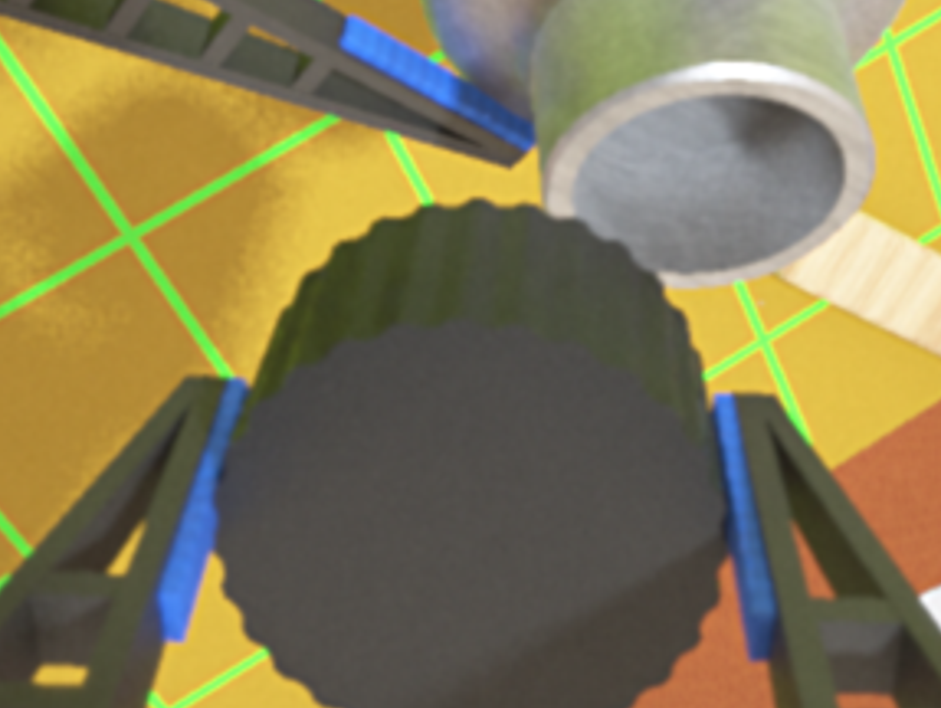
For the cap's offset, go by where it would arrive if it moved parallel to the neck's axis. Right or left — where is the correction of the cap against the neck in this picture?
Right
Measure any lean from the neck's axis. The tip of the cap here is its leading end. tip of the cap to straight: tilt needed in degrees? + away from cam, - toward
-26°
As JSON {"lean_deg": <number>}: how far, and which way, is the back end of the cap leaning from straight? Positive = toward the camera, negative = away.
{"lean_deg": 26}
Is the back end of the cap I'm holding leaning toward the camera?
Yes.
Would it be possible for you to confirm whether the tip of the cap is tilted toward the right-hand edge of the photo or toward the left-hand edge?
It is tilted toward the right-hand edge.
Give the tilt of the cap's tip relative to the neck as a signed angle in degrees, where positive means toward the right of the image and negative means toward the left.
+2°
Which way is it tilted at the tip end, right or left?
right
